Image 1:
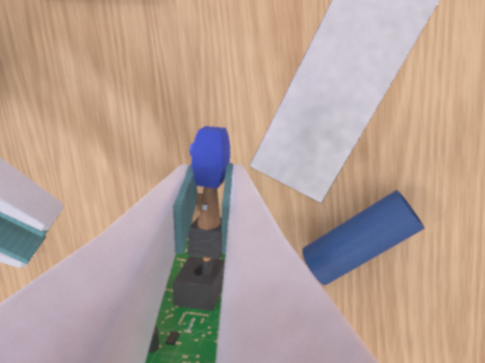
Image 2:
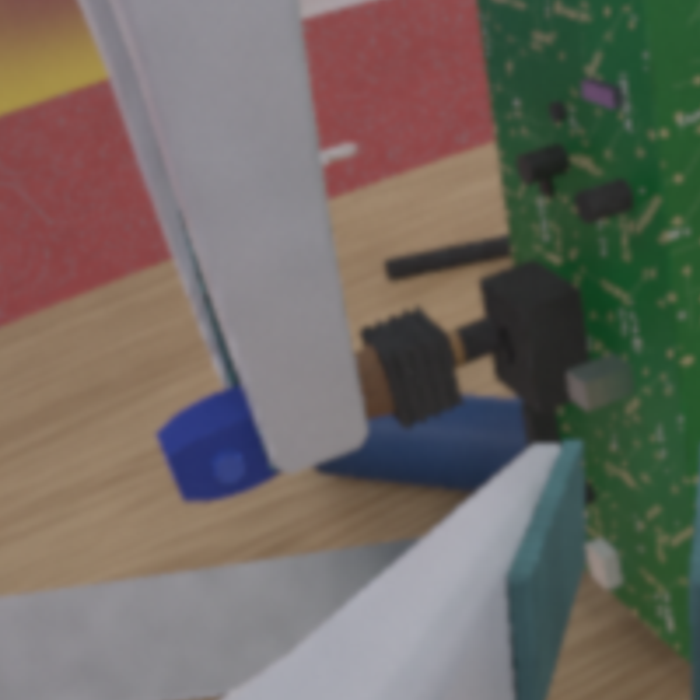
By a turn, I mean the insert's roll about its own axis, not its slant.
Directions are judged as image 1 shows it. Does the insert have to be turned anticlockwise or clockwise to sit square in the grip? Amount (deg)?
12.0° anticlockwise
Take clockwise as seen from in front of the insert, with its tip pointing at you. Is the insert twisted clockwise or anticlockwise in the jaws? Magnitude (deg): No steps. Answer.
12.0° anticlockwise
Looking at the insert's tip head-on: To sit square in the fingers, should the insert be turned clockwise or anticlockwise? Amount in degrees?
12.0° clockwise
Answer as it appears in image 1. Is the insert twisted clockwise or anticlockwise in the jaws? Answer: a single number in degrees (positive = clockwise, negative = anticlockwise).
12.0
